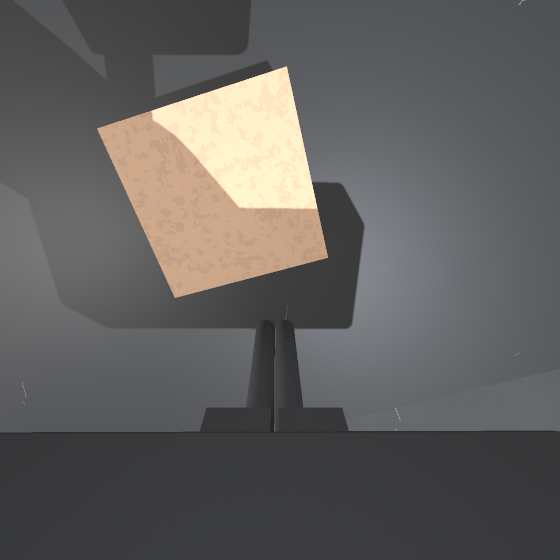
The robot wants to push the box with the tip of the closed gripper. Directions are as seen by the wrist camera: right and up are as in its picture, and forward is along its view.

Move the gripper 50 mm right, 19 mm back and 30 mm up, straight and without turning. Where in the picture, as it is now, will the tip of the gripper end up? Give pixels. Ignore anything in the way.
(387, 267)

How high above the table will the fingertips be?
15 mm

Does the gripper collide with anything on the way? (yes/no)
no
